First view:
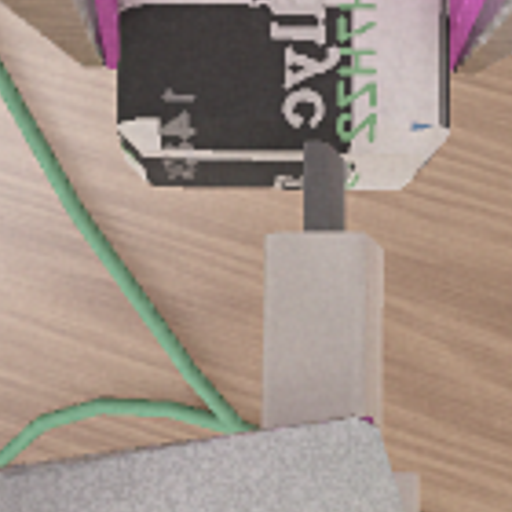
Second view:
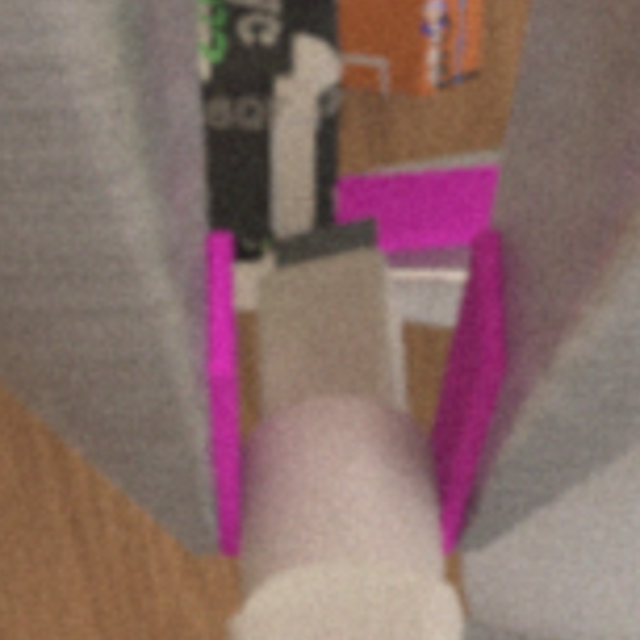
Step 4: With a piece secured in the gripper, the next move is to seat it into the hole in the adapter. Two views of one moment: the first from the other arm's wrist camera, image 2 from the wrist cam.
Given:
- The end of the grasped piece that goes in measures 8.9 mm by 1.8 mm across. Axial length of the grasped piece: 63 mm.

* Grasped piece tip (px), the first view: (326, 151)
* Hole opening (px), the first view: (338, 172)
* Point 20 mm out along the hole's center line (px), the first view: (335, 406)
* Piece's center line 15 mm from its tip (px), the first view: (324, 340)
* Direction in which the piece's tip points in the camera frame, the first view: [0.02, -0.99, 0.11]
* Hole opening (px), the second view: (218, 251)
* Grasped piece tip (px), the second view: (326, 234)
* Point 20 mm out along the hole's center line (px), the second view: (217, 429)
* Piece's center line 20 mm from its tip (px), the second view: (334, 414)
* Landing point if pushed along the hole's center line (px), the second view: (326, 233)
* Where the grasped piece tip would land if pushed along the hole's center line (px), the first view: (326, 149)
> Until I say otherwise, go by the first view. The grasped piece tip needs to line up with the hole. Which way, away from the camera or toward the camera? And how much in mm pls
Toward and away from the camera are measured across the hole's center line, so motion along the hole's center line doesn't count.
Away, 9.2 mm
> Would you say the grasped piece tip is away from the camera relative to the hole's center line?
No
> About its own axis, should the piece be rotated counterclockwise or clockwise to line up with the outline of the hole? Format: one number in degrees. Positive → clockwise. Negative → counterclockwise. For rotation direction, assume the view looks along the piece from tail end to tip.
15.9
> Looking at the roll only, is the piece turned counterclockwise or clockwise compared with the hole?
Counterclockwise
